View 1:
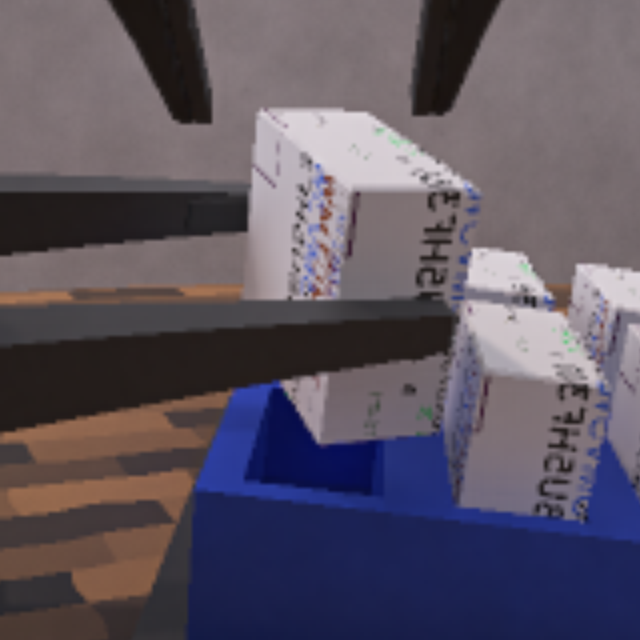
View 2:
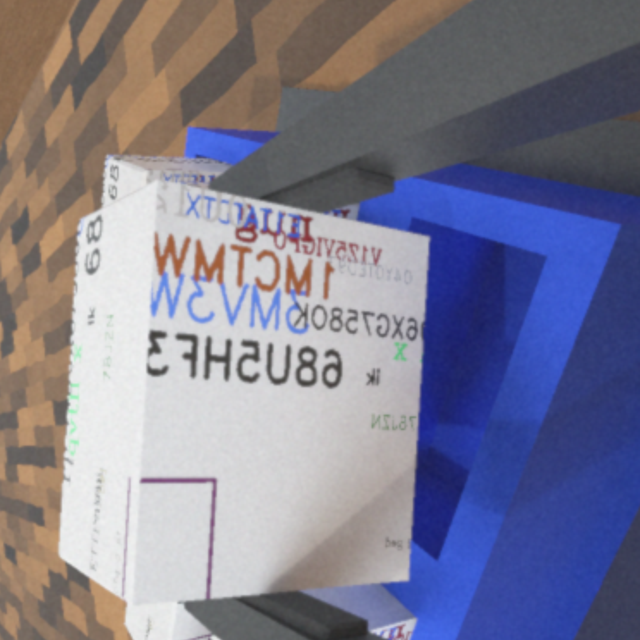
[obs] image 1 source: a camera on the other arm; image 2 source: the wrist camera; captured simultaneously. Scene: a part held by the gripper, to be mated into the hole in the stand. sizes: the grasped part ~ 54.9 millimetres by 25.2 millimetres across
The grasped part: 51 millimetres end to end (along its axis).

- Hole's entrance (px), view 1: [321, 435]
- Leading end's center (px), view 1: [331, 375]
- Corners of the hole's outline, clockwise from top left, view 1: [271, 386], [383, 399], [383, 497], [242, 480]
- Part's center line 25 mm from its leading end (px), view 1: [344, 267]
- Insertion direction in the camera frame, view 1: [-0.11, 0.91, 0.41]
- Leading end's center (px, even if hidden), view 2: [362, 405]
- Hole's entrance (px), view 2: [424, 390]
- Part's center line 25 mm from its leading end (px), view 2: [246, 398]
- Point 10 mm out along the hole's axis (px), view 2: [382, 396]
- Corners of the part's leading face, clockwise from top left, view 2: [324, 264], [428, 243], [408, 573], [307, 540]
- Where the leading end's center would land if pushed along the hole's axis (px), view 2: [419, 398]
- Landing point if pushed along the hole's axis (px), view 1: [324, 432]

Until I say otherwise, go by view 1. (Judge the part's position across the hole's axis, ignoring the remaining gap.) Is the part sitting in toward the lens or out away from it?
out

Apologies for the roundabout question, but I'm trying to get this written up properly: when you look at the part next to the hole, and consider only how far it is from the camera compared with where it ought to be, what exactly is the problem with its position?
It's too far from the camera

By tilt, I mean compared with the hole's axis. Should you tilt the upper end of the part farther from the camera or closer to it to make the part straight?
farther

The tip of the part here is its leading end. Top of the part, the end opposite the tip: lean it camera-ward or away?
Away

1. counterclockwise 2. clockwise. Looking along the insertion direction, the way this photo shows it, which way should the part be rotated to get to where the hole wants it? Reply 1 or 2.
2

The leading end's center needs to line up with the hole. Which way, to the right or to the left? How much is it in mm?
Left, 0.8 mm

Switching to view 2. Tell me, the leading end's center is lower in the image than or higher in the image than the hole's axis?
Lower

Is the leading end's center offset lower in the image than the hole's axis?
Yes
